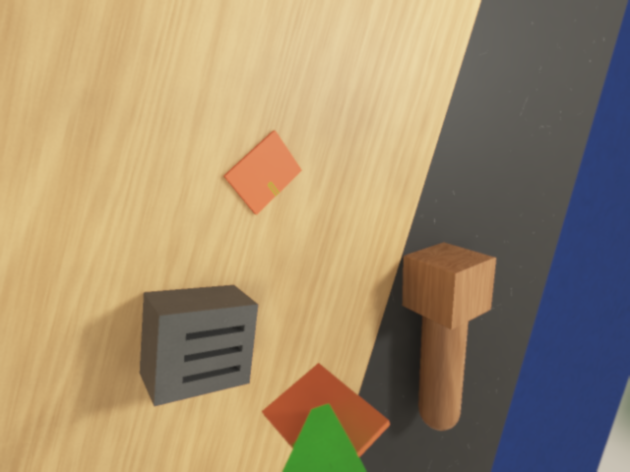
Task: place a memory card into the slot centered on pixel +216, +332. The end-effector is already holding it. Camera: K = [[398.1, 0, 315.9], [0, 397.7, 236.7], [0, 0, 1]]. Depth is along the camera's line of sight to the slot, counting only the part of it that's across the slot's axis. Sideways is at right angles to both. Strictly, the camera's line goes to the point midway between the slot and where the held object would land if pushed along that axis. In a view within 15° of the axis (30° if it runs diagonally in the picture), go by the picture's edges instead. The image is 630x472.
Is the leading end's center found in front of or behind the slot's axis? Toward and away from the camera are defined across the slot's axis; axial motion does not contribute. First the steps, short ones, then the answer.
Leading end at (291, 387), slot at (216, 332)
Gap along the axis ≈ 45.3 mm
Pushed straight in, it lands at (235, 329)
Its miss has a component of 11.1 px away from the viewer
Scale that way ≈ 1.99 px/mm
Offset = 11.1 / 1.99 = 5.6 mm
Final answer: behind
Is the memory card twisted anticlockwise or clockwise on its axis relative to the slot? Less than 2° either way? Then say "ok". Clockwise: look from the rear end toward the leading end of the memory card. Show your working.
Across its leading end, its midline runs from (262, 412) to (318, 364)
Matched to the slot, that would run from (260, 397) to (319, 378)
So it's rolled about 30° anticlockwise
Final answer: anticlockwise
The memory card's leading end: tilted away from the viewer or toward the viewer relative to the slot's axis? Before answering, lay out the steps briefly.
If it were straight, the memory card would be seen about 47° from end-on
It's seen about 52° from end-on
Its rear end leans 52 - 47 = 5° away from the viewer, so its leading end points toward the viewer
Final answer: toward
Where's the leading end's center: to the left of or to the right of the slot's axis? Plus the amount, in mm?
right, 6.1 mm
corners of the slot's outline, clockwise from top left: (185, 333), (244, 324), (244, 331), (185, 340)
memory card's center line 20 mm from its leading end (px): (331, 425)
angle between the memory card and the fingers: 32°
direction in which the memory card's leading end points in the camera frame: [-0.62, -0.28, 0.73]
